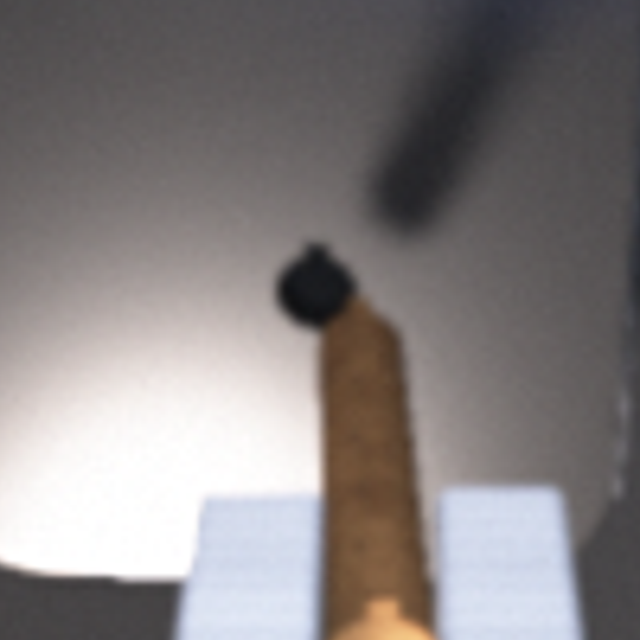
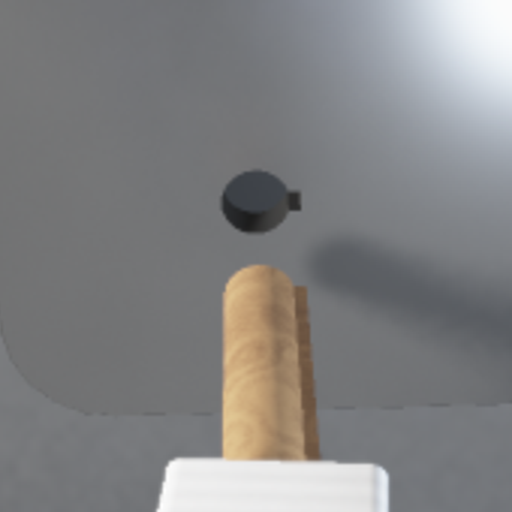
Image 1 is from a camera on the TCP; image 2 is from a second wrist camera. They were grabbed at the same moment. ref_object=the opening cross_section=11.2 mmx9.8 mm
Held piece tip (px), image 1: (360, 350)
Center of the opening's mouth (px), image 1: (316, 293)
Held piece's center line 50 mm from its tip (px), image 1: (378, 604)
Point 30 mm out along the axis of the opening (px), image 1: (287, 411)
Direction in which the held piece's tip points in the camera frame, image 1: [-0.04, -0.50, 0.86]
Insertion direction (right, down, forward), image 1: [0.07, -0.50, 0.86]
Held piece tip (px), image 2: (259, 294)
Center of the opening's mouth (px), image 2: (255, 202)
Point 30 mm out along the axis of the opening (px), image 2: (257, 305)
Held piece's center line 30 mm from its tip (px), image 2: (264, 445)
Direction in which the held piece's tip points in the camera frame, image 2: [0.01, -0.60, 0.80]
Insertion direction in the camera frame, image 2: [0.02, -0.51, 0.86]
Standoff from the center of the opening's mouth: 1.57 cm
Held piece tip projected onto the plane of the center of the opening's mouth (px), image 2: (258, 242)
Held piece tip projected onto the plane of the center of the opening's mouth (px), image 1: (371, 292)
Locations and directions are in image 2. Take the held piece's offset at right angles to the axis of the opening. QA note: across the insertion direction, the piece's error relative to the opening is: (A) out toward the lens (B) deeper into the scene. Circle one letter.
B
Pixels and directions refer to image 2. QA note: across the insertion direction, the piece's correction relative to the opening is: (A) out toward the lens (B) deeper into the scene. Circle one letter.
A
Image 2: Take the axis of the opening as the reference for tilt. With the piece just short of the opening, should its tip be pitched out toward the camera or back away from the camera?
Back away from the camera
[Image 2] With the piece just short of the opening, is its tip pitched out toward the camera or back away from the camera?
Out toward the camera
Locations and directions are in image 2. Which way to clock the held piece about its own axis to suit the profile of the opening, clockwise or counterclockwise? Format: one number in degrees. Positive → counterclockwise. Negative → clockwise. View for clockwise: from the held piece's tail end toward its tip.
0
